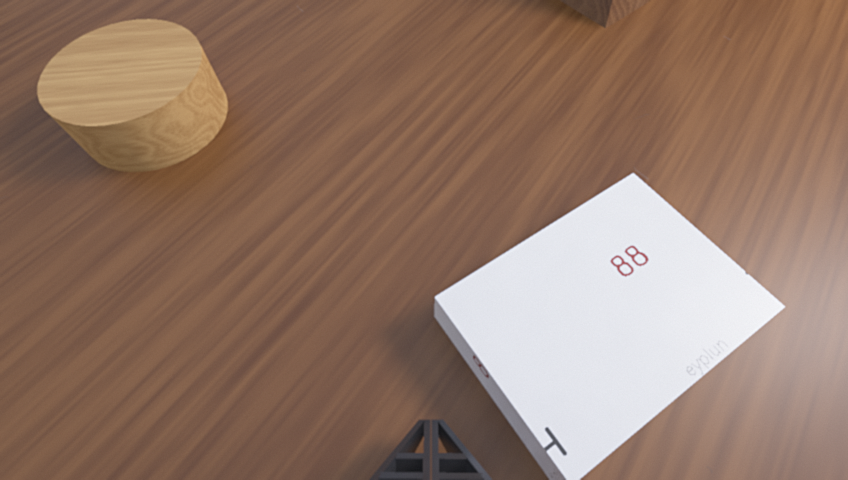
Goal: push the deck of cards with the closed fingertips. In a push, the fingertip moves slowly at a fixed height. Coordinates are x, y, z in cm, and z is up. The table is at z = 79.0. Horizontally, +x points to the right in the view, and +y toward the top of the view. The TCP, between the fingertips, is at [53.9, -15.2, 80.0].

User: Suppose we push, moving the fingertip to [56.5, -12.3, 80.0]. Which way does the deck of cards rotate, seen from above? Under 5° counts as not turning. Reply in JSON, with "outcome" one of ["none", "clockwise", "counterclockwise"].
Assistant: {"outcome": "clockwise"}
